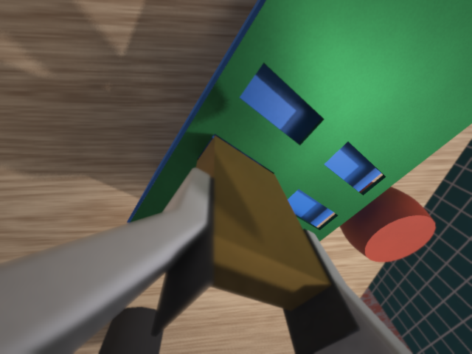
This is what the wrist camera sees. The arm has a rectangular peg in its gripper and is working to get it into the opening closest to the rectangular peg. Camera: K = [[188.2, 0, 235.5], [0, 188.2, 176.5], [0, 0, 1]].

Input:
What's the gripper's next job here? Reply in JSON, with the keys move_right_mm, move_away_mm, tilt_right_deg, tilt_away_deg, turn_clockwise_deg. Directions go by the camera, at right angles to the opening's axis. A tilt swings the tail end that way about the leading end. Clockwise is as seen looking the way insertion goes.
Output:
{"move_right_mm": 0.0, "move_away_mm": -0.1, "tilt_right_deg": 0, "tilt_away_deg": 0, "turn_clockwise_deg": 0}
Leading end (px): (237, 168)
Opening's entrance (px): (237, 166)
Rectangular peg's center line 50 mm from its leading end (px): (258, 274)
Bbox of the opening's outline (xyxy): [196, 133, 274, 193]
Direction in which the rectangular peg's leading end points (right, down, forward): [-0.09, -0.52, 0.85]
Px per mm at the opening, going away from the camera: 1.9
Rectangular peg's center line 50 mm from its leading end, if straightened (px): (259, 274)
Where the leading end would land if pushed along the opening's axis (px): (237, 166)
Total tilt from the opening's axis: 0°
